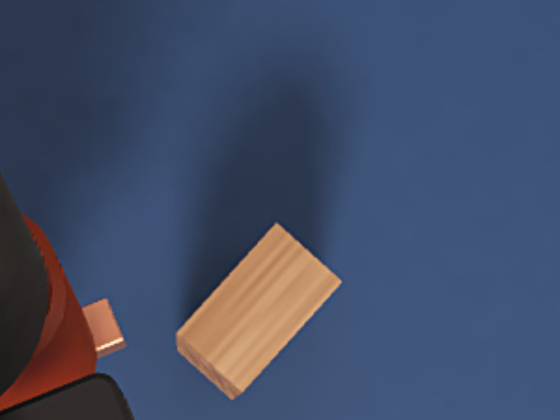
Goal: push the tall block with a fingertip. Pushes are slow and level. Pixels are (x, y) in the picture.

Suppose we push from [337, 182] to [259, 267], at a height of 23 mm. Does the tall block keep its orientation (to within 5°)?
No
